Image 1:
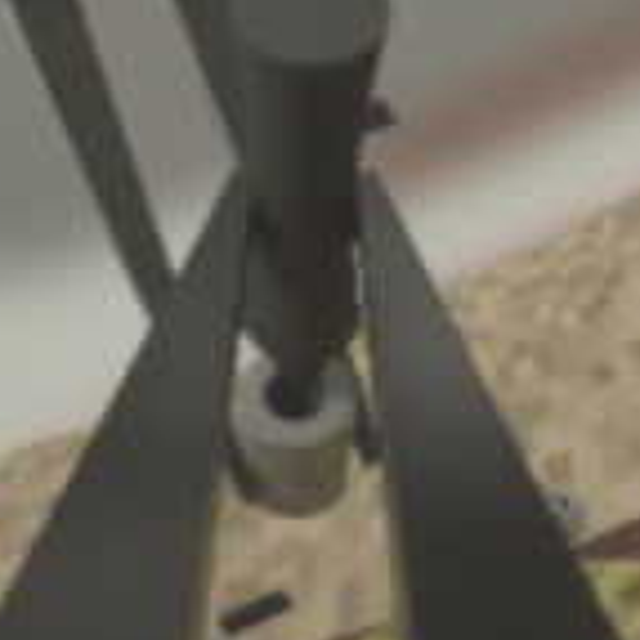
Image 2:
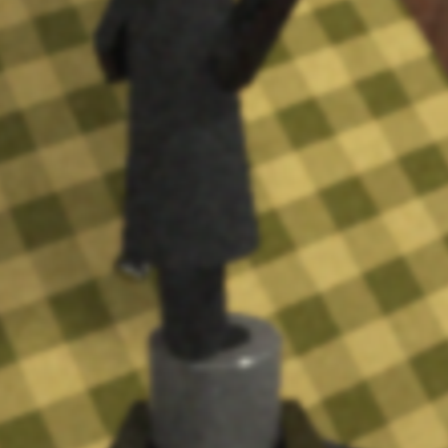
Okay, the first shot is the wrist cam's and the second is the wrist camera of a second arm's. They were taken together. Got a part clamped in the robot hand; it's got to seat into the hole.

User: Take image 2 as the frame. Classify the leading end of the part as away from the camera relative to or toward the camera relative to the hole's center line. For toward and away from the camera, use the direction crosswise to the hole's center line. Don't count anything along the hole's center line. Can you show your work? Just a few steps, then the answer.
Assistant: Image 2: tip at (195,347), hole at (214,336)
Image 1: tip at (299,363), hole at (295,394)
Let g be the gap along the axis, d the offset away from image 2's camera, and s the offset to the right in image 2
s ≈ -2.5 mm
In image 2 it looks -1.4 mm out along the axis: 0.91 g + 0.42 d = -1.4
In image 1 it looks 4.8 mm out along the axis: 0.48 g - 0.82 d - 0.32 s = 4.8
Solving: g = 0.6 mm, d = -4.5 mm
So: Toward
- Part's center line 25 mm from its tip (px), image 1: (302,272)
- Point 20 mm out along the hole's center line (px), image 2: (211,194)
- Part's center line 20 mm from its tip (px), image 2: (188,201)
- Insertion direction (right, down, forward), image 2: [0.02, 0.99, 0.16]
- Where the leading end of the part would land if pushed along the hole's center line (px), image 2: (195,351)
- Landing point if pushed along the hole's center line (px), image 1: (299,365)
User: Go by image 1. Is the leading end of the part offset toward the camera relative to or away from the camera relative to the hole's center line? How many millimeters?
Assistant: Away, 5.2 mm
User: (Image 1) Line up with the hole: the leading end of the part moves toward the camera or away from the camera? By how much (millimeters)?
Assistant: Toward, 5.2 mm
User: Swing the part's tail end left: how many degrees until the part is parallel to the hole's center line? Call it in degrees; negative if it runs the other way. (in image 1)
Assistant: 1
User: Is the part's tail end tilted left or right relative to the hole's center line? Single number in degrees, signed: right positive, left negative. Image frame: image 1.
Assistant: 1
